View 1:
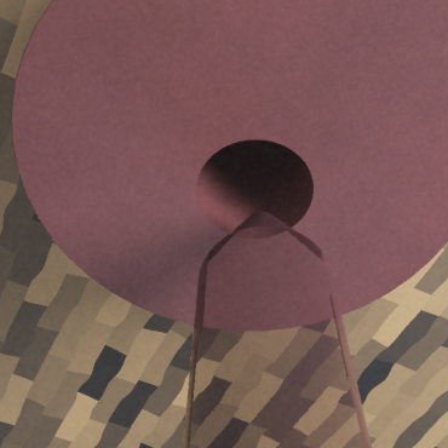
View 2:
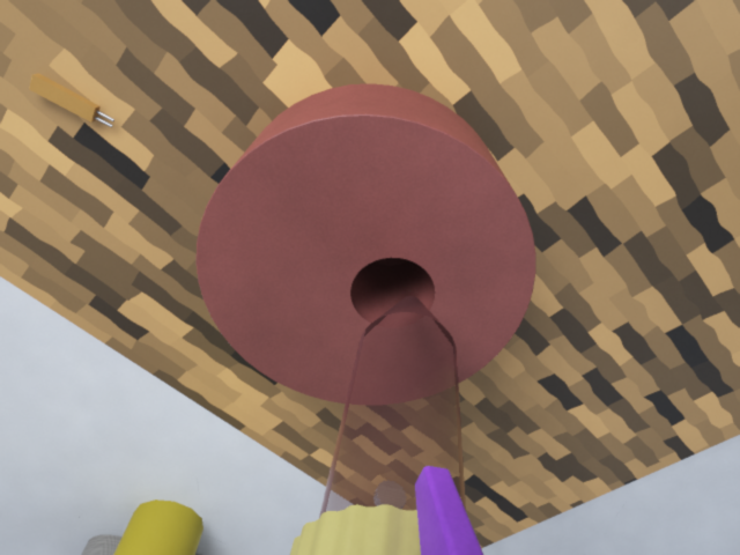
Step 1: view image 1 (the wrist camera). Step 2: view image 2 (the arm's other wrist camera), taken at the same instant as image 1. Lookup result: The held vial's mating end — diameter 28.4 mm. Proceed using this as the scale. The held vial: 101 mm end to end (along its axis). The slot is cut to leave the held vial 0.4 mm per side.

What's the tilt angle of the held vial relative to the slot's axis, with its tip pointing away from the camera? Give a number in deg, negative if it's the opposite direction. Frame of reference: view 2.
2
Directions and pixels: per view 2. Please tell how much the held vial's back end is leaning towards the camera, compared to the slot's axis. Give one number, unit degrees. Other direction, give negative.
2
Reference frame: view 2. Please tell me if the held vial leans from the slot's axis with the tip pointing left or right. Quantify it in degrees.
5° right
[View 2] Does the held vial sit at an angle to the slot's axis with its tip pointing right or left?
Right
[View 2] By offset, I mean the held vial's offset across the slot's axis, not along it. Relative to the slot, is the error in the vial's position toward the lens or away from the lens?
Away from the lens
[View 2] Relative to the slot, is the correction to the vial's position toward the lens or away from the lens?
Toward the lens
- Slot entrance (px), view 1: (255, 191)
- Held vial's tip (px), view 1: (261, 224)
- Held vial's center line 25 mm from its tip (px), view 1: (265, 282)
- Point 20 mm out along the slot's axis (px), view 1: (257, 239)
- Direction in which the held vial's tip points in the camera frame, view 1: [-0.01, -0.41, 0.91]
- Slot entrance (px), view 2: (392, 294)
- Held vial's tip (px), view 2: (411, 305)
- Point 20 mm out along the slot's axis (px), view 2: (393, 330)
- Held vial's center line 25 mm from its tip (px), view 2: (407, 351)
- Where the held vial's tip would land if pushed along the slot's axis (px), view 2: (410, 295)
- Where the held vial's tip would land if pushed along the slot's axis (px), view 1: (260, 211)
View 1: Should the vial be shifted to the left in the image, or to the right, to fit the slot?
It should be shifted to the left.
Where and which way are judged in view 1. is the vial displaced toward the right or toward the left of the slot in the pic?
toward the right
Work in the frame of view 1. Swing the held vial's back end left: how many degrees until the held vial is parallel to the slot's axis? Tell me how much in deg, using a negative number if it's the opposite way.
0
